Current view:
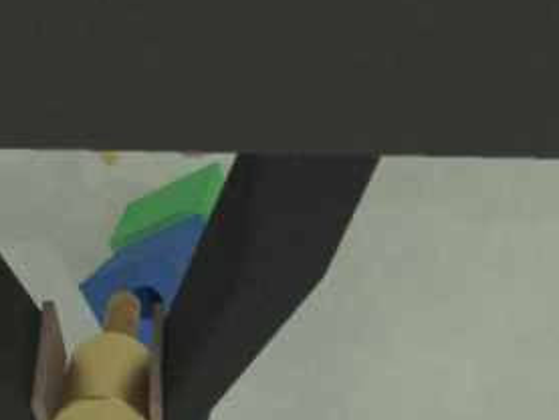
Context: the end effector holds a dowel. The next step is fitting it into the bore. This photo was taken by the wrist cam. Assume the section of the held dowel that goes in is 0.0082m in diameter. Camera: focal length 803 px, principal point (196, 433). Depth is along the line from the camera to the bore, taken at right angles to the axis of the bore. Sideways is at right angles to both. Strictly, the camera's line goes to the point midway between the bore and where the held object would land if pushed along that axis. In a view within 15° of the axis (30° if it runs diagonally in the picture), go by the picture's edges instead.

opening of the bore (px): (146, 302)
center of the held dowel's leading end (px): (124, 306)
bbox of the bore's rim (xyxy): [129, 285, 163, 319]
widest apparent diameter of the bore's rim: 37 px
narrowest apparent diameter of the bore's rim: 31 px
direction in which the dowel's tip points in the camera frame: [0.00, -0.55, 0.84]
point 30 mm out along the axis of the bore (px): (104, 349)
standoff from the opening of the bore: 15.3 mm
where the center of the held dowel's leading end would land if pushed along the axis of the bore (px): (145, 284)
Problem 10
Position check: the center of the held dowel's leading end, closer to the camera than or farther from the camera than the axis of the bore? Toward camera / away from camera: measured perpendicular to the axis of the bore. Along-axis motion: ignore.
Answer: closer
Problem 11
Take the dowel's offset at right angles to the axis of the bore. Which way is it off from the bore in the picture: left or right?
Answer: Left
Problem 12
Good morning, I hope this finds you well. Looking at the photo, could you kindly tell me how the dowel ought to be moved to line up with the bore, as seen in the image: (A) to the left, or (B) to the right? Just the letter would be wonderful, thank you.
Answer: B
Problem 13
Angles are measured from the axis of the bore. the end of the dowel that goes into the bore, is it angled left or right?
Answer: left
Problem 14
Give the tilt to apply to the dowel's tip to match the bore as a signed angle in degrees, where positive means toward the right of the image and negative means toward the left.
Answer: +13°
